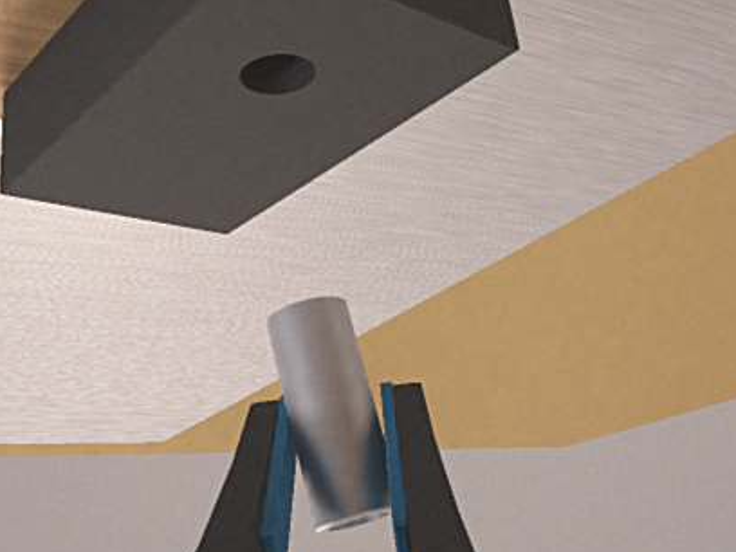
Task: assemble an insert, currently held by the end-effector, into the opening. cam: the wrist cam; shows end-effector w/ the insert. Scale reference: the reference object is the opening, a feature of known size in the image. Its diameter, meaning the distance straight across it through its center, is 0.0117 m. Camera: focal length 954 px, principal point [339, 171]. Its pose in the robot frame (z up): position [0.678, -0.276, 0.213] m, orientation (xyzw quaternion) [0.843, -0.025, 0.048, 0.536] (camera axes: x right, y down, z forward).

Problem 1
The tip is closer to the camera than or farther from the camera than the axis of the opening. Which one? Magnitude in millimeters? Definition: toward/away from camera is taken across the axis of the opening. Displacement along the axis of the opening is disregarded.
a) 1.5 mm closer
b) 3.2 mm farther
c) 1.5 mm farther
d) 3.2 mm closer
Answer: d
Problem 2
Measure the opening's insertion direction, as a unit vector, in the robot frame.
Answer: [0.00, 0.00, -1.00]
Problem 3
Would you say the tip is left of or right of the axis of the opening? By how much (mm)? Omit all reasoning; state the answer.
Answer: 0.8 mm right
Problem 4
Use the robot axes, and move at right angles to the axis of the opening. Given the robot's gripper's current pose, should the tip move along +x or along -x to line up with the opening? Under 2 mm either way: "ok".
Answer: ok
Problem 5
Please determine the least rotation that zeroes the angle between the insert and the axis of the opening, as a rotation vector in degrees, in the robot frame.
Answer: [1, -9, 0]
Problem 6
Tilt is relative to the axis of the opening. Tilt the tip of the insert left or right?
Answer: Right
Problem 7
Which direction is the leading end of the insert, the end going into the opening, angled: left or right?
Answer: left
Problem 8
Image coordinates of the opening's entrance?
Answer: [277, 75]
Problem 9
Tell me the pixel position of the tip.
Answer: [306, 313]
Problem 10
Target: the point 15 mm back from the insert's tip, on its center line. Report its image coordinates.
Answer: [335, 425]
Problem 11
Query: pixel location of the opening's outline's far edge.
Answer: [279, 94]
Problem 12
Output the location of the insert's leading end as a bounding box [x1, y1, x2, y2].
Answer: [266, 296, 346, 329]
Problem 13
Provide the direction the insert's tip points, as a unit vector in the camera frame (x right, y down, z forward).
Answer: [-0.25, -0.87, 0.43]
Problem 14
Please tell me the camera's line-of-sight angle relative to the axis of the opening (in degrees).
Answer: 59.0
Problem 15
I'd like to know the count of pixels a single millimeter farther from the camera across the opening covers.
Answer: 3.4
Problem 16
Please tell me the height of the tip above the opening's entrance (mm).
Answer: 38.4
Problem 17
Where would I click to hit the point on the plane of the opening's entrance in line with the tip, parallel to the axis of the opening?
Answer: [282, 63]
